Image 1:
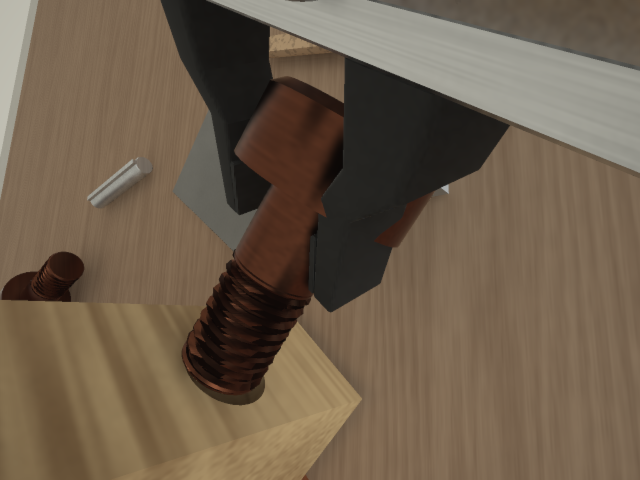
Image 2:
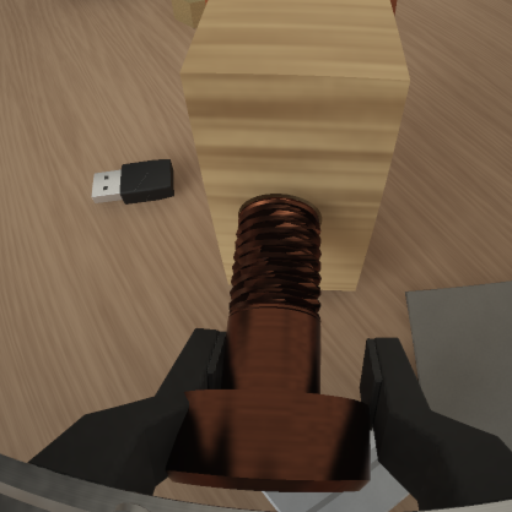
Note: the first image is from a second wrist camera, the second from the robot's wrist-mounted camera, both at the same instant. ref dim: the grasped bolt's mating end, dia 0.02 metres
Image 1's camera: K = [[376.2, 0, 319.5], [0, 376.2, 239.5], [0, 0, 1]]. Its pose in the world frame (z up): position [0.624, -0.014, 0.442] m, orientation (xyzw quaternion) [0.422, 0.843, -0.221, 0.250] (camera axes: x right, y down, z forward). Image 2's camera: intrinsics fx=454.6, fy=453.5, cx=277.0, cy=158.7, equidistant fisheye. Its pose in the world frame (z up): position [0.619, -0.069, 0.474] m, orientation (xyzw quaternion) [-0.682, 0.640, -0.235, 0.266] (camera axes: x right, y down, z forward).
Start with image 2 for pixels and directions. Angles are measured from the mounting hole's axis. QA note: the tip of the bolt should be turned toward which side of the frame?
Right
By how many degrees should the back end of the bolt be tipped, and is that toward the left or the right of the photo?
2°, toward the left.
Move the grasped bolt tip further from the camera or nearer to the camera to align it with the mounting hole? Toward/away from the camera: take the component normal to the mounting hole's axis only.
Further
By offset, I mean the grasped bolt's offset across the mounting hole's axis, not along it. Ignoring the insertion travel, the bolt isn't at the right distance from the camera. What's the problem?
It's too close to the camera.
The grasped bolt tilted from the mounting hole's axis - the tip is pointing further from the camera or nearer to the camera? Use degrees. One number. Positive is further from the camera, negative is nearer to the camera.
0
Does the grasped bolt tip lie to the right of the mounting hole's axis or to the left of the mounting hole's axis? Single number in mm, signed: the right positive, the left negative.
0
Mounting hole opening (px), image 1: (226, 369)
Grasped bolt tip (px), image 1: (221, 364)
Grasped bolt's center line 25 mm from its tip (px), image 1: (272, 276)
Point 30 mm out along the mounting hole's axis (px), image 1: (289, 267)
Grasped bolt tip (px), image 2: (279, 219)
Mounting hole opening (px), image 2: (279, 218)
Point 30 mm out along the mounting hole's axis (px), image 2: (270, 334)
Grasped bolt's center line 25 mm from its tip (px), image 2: (274, 317)
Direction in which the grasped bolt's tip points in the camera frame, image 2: [0.04, -0.75, 0.66]
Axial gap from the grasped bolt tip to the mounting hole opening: 2 mm
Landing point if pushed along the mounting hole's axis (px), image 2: (279, 212)
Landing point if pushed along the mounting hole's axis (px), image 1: (217, 370)
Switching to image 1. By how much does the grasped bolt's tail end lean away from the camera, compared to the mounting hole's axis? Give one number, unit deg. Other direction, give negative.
1
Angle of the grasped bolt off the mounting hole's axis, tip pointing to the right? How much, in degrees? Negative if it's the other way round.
1
